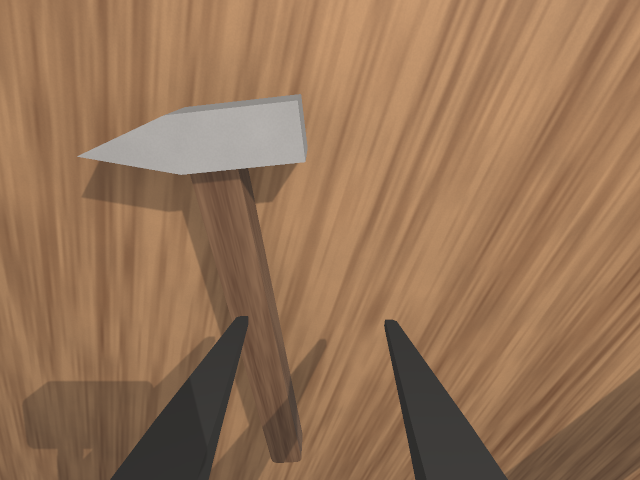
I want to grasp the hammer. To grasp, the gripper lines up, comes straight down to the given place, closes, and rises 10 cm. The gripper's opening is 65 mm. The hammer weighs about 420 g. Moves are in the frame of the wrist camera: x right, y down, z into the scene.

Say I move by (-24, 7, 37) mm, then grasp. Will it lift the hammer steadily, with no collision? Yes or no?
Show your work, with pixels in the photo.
Open fingertips: (220, 317) and (332, 319)
Their height above the table: 13 mm
Way in: clear.
The fingers overlap it by 6 mm from their tips.
Width at the pads: 23 mm
Once gripped, the pads press on it about 15° from head-on.
Weight: about 420 g
Center of mass: (225, 172), 87 mm horizontally from the middle of where it's gripped
That's more twist than the pads can resist.
Answer: No

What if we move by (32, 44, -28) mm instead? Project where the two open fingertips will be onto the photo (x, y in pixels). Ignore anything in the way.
(315, 445) and (478, 449)

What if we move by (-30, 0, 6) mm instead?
(190, 316) and (321, 319)
